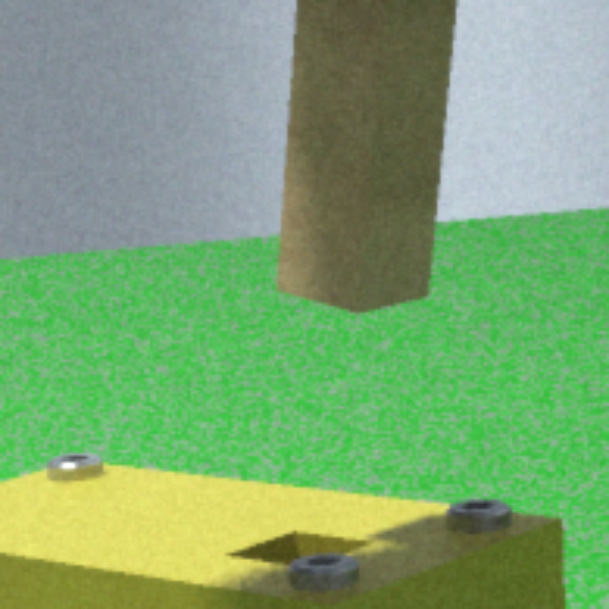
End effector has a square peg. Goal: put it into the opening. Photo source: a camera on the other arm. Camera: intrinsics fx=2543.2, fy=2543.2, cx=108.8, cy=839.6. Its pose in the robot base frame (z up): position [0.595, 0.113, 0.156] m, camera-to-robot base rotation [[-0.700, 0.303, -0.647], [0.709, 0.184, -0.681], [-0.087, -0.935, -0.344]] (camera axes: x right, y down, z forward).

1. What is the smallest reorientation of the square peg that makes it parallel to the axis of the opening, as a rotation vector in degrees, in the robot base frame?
[10, 0, 0]

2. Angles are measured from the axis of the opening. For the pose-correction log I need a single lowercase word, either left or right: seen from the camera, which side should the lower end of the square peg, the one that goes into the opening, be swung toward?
right

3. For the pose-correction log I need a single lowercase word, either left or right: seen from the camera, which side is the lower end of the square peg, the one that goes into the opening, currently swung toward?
left

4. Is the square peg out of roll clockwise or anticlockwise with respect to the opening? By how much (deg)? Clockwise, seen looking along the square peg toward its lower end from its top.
1 degree clockwise

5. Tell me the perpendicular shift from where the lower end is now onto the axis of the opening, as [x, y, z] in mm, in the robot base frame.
[5.3, -3.4, 0.0]

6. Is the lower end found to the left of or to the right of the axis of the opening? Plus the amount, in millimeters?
6 mm right

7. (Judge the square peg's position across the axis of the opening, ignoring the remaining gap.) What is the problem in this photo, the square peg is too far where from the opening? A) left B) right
B

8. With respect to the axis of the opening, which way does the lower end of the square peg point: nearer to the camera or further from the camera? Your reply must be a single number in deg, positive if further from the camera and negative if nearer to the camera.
6

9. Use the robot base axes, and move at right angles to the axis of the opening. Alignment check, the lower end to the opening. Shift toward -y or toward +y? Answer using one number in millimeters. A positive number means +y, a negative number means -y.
-3

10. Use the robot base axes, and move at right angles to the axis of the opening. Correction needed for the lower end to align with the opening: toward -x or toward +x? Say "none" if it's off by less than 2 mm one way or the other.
+x

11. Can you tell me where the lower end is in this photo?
(352, 293)

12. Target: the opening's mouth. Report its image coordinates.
(299, 548)

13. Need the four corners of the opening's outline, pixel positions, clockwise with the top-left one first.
(223, 555), (294, 531), (376, 542), (305, 567)

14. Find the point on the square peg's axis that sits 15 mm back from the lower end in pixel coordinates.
(366, 121)

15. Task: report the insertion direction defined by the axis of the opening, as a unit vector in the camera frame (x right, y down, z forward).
[0.09, 0.93, 0.34]

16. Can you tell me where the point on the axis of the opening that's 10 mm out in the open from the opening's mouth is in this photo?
(293, 440)

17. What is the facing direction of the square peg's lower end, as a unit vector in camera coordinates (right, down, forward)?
[-0.04, 0.89, 0.45]

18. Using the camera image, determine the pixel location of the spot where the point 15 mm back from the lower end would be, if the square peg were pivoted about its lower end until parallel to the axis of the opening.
(343, 119)

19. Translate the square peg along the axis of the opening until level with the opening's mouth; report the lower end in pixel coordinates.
(365, 539)
